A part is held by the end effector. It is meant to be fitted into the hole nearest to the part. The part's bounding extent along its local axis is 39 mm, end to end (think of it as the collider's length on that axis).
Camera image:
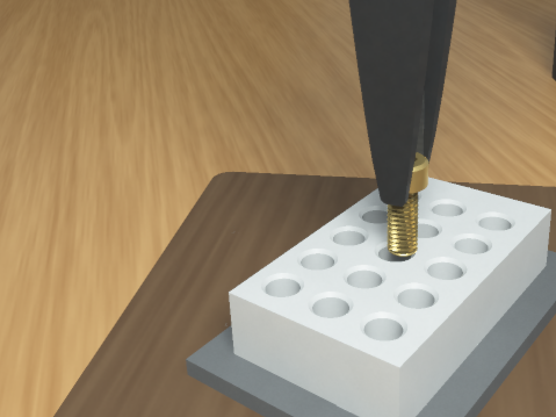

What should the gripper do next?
Move the part 0.003 m left and 0.002 m to the near side. Then guide it straight in.
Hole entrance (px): (394, 251)
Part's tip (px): (402, 249)
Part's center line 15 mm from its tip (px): (402, 215)
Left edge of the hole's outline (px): (378, 250)
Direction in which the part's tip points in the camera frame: [0.05, 0.92, 0.39]
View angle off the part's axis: 59°
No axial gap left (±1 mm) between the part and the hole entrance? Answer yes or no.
Yes
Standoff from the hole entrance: 0.000 m
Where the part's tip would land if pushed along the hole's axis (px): (402, 249)
